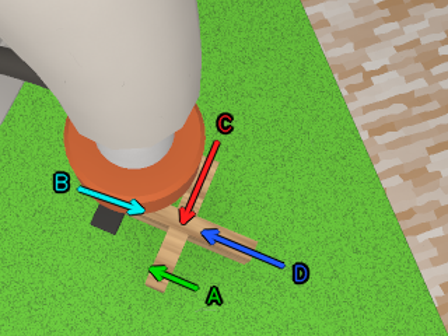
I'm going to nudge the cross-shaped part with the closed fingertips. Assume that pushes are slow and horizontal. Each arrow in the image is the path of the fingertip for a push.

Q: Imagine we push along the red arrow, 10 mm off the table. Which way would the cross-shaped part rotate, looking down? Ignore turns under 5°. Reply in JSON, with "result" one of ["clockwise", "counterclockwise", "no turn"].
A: {"result": "no turn"}
